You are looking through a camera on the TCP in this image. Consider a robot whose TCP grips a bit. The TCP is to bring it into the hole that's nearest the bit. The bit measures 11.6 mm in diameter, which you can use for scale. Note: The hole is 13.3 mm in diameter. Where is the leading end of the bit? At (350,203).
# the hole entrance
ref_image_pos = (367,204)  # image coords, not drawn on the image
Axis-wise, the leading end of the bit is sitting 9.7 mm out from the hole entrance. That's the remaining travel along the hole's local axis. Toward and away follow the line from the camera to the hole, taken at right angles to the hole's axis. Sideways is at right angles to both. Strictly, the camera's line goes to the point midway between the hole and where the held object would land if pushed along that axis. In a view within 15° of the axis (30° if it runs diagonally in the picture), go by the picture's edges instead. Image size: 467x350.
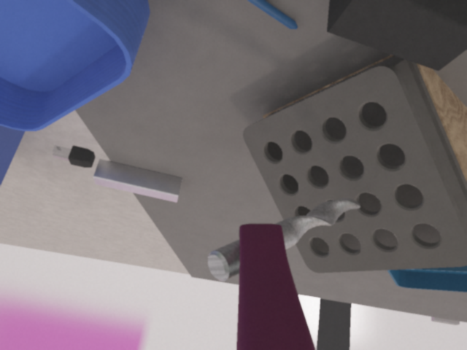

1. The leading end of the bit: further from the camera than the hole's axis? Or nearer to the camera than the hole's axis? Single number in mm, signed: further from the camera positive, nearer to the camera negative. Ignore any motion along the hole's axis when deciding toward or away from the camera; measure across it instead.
-1

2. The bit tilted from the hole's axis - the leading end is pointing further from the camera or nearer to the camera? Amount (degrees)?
5 deg further

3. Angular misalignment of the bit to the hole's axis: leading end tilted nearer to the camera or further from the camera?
further

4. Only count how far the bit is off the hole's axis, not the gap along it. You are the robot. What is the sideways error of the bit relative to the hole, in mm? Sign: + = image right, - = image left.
-7 mm

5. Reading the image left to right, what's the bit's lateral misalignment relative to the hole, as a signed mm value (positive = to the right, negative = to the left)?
-7 mm

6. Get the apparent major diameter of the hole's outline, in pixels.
26

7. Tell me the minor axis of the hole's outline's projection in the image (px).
20

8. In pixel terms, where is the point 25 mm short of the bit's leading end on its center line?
(322,216)

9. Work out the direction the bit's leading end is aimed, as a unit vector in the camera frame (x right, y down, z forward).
[0.73, -0.20, 0.65]

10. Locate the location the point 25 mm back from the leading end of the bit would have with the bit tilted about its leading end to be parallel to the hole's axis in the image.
(327,227)

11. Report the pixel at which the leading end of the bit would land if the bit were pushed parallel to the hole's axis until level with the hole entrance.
(357,195)

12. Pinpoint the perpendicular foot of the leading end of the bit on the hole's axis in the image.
(360,213)

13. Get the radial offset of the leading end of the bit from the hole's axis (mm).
7
